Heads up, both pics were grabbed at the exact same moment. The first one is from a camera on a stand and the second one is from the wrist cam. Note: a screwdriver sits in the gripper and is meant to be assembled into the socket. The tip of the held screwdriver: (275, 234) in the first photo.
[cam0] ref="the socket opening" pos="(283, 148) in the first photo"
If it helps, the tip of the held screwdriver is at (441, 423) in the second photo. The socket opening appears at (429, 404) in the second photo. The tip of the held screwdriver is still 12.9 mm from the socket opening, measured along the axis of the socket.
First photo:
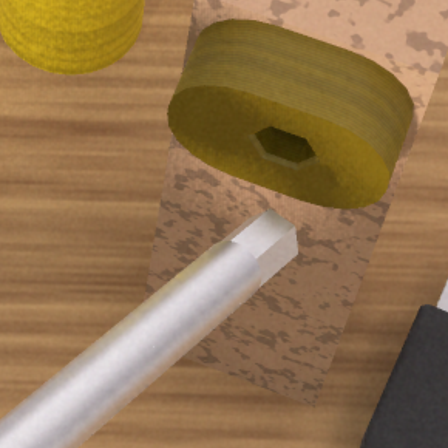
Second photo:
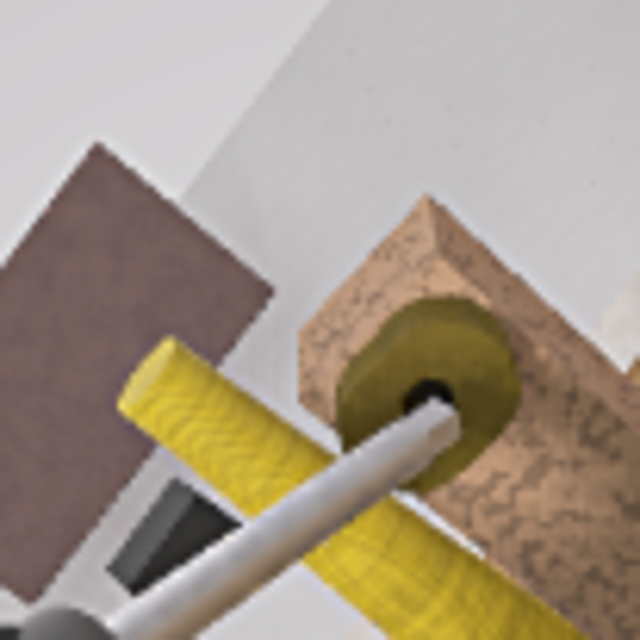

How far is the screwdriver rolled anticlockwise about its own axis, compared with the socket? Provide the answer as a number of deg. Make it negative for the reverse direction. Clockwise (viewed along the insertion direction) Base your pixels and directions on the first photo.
-2.4
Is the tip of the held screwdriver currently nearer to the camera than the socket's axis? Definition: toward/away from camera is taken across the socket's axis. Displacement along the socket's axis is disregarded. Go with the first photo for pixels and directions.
Yes
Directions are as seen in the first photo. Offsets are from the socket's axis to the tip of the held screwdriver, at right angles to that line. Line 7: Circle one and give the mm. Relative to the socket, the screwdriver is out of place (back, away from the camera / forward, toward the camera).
Forward, toward the camera, 1.8 mm
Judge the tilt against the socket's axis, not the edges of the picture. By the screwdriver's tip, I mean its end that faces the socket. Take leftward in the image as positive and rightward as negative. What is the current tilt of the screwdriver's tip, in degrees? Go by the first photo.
-17.9°
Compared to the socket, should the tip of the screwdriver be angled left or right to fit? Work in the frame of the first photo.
Left.
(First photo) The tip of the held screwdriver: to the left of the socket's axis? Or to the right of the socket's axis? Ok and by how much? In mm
Right, 2.9 mm
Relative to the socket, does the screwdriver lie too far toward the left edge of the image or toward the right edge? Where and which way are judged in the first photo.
It lies too far toward the right edge.
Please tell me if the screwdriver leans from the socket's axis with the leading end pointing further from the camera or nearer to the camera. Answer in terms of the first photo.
Further
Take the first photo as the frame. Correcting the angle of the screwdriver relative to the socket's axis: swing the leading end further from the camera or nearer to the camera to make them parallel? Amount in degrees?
Nearer, 26.0 degrees
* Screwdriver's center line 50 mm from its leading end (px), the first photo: (43, 430)
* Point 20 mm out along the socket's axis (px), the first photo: (231, 280)
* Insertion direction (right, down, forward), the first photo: [0.40, -0.79, 0.47]
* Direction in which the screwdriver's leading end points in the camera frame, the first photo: [0.61, -0.36, 0.70]
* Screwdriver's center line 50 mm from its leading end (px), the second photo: (256, 553)
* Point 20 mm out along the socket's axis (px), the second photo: (438, 467)
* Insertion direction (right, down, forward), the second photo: [-0.08, -0.61, 0.79]
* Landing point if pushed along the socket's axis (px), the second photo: (435, 383)
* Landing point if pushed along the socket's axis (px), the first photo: (307, 149)
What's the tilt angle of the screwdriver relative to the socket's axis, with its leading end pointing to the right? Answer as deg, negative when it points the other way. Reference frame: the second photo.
29.6
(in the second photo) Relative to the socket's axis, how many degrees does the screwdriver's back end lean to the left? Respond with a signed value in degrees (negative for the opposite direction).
29.6
